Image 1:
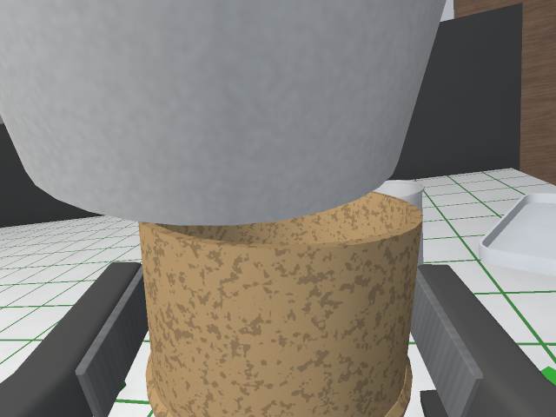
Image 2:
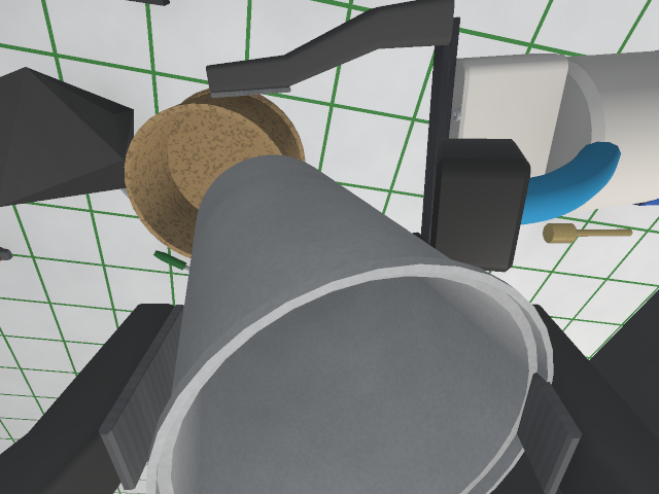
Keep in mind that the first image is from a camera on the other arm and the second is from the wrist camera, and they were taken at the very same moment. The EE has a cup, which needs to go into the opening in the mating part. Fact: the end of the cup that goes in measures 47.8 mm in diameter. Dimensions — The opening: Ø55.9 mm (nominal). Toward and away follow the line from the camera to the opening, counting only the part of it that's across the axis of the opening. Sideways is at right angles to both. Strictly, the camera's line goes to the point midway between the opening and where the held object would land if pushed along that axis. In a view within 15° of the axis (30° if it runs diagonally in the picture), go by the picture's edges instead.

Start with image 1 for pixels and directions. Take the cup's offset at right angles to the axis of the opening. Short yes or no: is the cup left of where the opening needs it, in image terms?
Yes
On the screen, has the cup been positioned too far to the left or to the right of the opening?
It has been positioned too far to the left.
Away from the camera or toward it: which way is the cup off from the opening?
toward
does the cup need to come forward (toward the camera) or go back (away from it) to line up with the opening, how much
back, 23 mm
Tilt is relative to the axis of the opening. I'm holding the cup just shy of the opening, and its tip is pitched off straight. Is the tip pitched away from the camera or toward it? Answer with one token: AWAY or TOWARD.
AWAY
